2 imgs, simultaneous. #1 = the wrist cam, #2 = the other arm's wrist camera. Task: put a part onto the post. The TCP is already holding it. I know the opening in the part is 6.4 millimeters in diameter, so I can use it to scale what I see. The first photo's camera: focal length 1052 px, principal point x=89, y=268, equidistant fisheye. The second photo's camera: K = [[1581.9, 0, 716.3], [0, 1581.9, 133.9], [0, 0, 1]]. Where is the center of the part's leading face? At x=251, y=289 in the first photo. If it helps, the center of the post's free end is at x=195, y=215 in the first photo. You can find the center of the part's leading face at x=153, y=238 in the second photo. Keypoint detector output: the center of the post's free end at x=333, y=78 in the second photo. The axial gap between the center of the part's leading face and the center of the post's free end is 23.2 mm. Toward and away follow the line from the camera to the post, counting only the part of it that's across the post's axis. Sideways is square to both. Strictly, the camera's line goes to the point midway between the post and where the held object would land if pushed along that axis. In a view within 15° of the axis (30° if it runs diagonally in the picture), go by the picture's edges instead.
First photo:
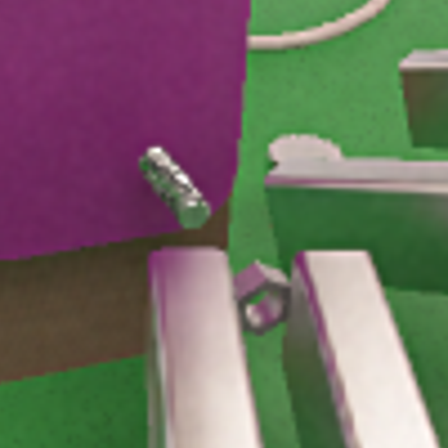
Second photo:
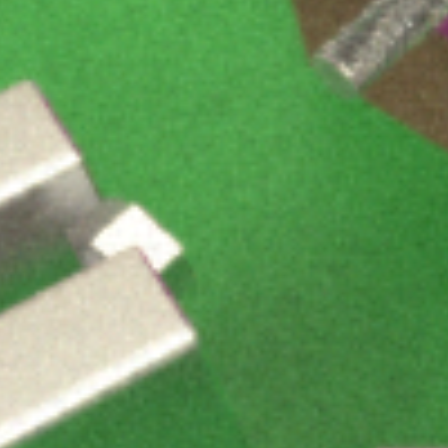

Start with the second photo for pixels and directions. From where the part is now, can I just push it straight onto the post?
Yes. It's lined up and straight, so push it straight on.
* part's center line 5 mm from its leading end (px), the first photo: x=264, y=308
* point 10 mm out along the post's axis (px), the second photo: x=259, y=144
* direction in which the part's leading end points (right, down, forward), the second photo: [0.58, -0.64, 0.51]
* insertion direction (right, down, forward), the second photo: [0.57, -0.64, 0.51]
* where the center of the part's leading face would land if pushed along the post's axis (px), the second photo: x=333, y=78
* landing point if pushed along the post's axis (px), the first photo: x=195, y=215
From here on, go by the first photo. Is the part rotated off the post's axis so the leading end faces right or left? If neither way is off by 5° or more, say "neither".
neither
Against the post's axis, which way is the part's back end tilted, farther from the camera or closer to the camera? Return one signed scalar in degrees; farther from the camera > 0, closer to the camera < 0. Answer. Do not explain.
0
